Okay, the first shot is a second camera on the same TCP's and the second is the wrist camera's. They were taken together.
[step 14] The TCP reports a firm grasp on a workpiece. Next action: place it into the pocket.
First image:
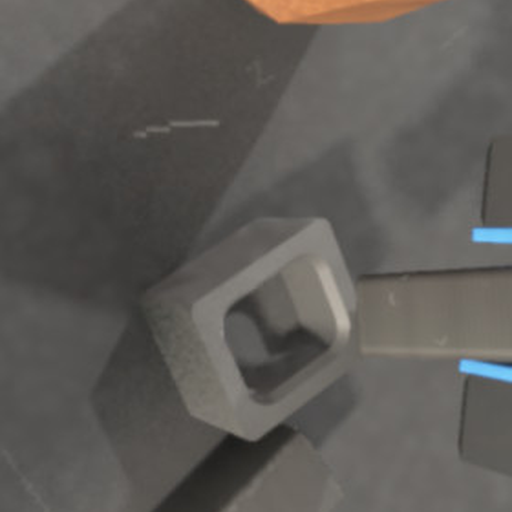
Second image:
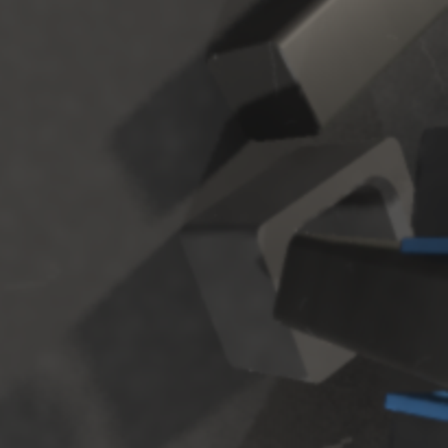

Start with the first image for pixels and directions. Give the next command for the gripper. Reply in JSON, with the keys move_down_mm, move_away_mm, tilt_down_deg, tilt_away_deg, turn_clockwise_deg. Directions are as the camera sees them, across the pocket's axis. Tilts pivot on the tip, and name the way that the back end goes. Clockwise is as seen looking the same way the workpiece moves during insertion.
{"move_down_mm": 4.5, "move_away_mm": -11.0, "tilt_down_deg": 10, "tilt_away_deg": -12, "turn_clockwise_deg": -32}
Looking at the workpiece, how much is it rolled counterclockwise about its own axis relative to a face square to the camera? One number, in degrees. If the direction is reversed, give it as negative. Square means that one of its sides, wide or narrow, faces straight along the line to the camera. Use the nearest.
0
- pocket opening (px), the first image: (287, 329)
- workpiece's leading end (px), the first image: (384, 315)
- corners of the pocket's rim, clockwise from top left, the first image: (220, 317), (315, 251), (350, 339), (259, 407)
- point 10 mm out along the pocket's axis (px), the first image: (345, 340)
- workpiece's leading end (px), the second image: (336, 282)
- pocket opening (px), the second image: (354, 259)
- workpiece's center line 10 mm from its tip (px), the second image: (403, 301)
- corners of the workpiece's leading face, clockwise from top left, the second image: (289, 231), (404, 240), (381, 331), (268, 323)
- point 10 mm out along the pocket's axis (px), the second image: (434, 263)
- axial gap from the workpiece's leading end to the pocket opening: 6.3 mm
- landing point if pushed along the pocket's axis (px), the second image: (289, 279)
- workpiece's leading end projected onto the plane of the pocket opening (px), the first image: (347, 309)
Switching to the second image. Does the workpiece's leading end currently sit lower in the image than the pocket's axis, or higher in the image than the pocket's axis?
lower
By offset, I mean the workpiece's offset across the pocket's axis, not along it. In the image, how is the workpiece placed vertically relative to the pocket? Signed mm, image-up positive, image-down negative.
-3.1 mm
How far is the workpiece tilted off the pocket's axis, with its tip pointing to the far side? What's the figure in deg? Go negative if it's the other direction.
13
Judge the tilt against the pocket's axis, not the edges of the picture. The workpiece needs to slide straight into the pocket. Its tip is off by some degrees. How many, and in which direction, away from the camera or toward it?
13 degrees, away from the camera.
